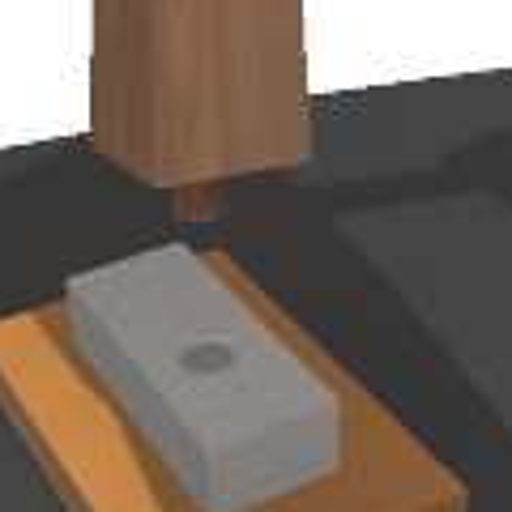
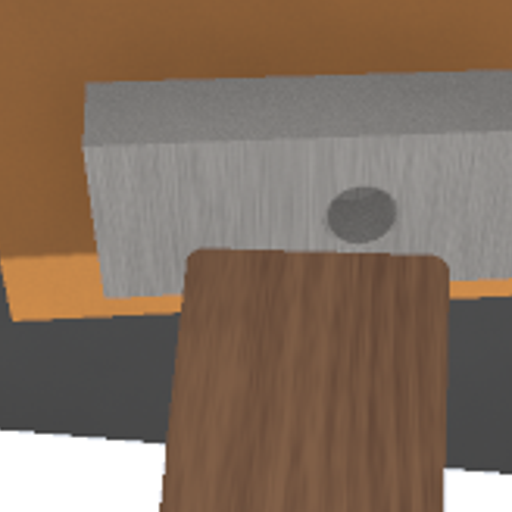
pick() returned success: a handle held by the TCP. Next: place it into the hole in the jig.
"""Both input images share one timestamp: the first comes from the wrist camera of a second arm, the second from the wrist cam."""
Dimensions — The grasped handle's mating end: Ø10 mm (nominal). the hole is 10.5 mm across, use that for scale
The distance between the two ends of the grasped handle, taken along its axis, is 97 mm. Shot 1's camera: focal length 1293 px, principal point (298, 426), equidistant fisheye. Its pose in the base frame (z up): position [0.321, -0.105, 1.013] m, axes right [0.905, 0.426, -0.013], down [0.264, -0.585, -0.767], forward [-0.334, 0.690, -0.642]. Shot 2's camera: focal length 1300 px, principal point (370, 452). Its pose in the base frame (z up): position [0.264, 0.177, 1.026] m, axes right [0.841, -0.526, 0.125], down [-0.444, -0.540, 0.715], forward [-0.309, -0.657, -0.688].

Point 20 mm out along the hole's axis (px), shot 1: (200, 267)

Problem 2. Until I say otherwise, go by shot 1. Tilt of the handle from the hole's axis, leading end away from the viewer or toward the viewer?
Toward

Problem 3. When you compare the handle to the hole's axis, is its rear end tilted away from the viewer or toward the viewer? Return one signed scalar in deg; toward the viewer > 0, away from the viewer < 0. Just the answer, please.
-10
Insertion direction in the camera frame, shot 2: [-0.12, -0.71, 0.69]
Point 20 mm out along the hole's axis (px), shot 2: (379, 302)

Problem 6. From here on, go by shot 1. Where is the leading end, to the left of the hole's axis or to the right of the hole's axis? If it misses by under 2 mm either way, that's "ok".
ok
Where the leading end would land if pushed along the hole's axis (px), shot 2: (303, 194)
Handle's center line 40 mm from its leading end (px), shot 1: (195, 3)

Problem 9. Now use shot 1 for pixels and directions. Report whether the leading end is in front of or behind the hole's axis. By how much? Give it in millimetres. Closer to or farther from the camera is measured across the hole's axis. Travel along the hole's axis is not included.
Behind, 10.1 mm

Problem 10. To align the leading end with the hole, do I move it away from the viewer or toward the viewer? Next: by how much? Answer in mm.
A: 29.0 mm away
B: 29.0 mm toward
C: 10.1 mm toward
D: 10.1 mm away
C
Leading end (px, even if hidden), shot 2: (320, 306)

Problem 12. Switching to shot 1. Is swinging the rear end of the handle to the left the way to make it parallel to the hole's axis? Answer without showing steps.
Yes
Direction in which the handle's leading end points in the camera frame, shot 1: [-0.01, 0.86, 0.50]
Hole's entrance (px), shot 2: (362, 218)
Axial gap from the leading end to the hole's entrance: 26.0 mm
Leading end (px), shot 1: (199, 211)
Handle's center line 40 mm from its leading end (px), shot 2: (308, 505)
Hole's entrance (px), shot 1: (206, 355)
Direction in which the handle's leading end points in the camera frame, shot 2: [0.01, -0.64, 0.77]
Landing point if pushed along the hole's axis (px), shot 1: (206, 324)

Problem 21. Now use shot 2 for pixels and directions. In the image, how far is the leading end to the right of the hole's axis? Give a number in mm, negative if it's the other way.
-8.0

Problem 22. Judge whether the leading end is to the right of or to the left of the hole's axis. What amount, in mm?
Left, 8.0 mm

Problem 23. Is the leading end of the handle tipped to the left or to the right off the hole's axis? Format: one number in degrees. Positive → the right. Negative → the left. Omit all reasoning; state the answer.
7

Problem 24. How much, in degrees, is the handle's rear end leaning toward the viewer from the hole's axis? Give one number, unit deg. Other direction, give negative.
7

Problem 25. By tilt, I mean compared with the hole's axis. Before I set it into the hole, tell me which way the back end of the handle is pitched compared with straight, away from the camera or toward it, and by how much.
Toward the camera by 7°
